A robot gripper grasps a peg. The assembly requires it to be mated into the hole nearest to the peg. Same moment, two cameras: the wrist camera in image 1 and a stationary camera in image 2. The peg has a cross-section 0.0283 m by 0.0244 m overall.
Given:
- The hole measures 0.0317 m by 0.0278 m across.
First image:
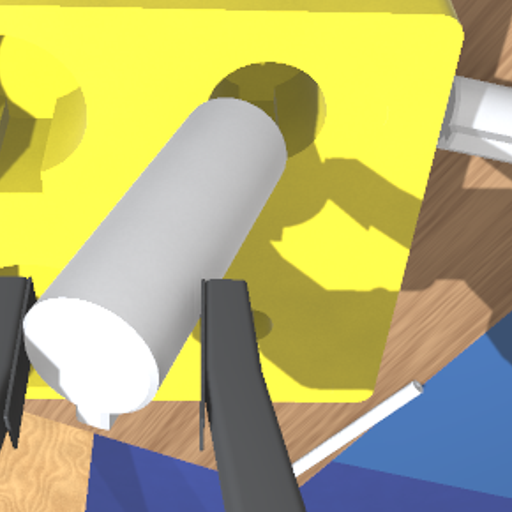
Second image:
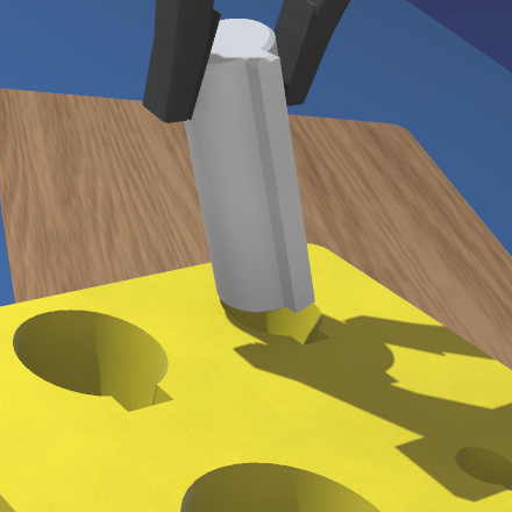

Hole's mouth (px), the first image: (266, 114)
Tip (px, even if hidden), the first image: (235, 145)
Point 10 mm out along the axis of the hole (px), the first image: (268, 140)
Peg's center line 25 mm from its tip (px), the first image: (194, 204)
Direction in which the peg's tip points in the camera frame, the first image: [0.35, -0.56, 0.75]
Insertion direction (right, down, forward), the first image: [0.00, -0.69, 0.72]
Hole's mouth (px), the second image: (271, 307)
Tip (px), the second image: (263, 286)
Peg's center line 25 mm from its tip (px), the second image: (250, 208)
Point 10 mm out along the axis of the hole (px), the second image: (279, 275)
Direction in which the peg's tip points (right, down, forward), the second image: [0.25, 0.82, 0.52]
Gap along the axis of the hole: 9 mm
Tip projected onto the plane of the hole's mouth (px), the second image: (256, 316)
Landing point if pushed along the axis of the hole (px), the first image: (234, 121)

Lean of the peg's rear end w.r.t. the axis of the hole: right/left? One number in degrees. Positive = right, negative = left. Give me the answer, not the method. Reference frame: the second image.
-18.2

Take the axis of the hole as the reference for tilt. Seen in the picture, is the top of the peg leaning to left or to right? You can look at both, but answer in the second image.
left

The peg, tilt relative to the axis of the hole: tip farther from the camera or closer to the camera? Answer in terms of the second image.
Farther

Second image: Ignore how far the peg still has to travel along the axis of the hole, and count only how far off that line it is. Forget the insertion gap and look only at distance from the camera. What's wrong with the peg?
Too close to the camera.

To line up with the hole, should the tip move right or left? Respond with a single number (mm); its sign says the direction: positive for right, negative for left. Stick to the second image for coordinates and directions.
3

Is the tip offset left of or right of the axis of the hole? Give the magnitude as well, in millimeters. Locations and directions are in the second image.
3 mm left

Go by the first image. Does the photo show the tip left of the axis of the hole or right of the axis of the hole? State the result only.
Left

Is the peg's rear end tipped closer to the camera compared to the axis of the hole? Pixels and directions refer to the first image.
Yes
